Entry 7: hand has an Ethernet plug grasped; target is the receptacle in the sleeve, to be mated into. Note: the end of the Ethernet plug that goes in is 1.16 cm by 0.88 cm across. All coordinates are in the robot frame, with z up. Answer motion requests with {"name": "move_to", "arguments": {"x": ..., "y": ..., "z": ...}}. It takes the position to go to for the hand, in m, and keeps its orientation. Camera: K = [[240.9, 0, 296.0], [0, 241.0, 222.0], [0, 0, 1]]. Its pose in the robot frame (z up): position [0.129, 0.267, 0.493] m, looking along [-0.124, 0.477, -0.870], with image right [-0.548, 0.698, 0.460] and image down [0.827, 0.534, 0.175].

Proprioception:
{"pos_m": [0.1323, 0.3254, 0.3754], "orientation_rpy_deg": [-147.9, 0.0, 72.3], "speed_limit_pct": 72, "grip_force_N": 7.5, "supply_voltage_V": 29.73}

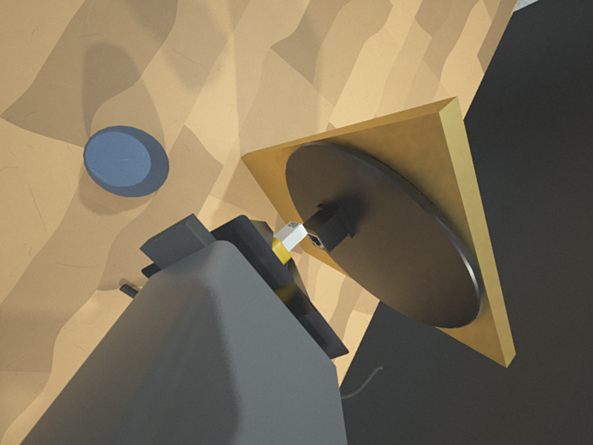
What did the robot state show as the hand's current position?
[0.1323, 0.3254, 0.3754]
